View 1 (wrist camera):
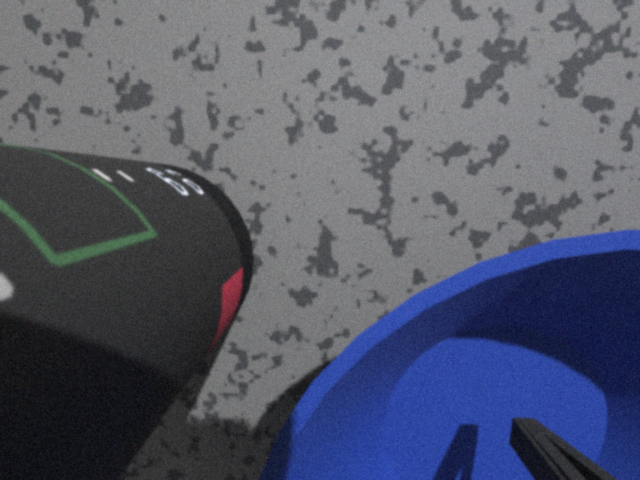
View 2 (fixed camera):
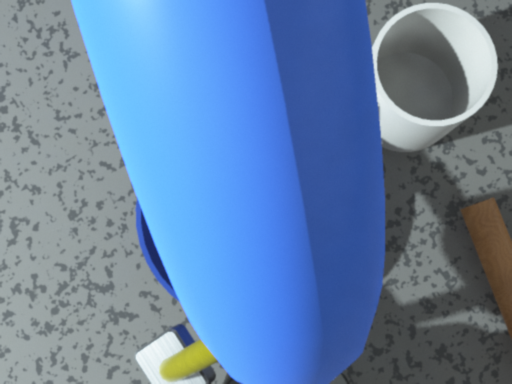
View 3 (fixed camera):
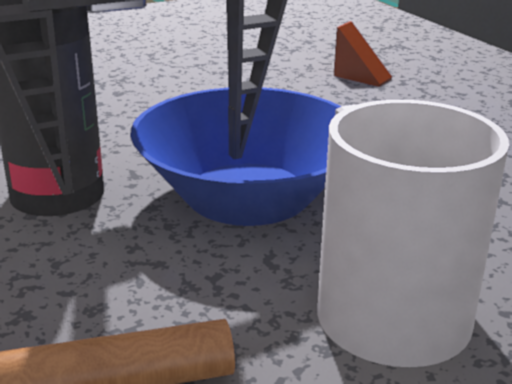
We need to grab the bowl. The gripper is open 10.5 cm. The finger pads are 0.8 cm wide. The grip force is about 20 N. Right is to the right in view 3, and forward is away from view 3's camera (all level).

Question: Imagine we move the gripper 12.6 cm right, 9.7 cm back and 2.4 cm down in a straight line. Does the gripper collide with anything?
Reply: Yes
